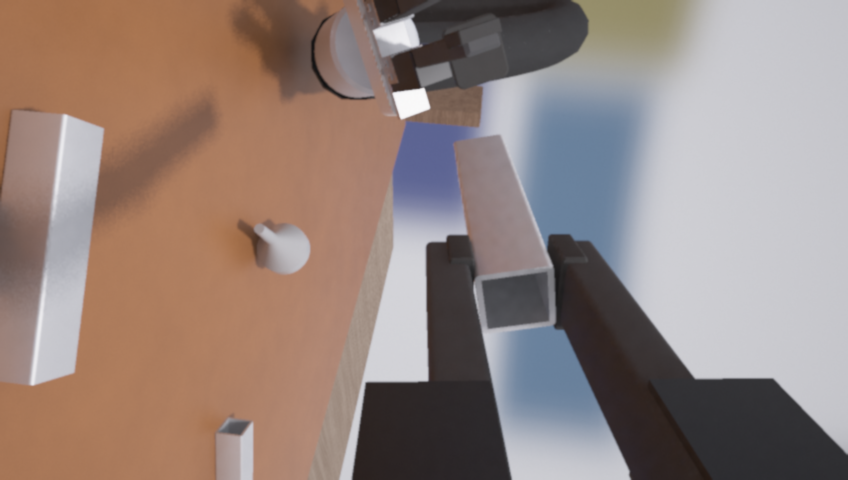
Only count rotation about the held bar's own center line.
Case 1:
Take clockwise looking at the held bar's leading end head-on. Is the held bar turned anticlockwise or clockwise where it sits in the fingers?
clockwise
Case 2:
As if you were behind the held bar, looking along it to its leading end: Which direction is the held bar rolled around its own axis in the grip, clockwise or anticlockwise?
anticlockwise
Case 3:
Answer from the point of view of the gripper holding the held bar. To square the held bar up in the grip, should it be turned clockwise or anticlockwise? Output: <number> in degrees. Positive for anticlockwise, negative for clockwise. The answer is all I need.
-9
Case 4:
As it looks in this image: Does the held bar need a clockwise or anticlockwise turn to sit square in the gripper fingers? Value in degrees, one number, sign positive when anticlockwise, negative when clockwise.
-9
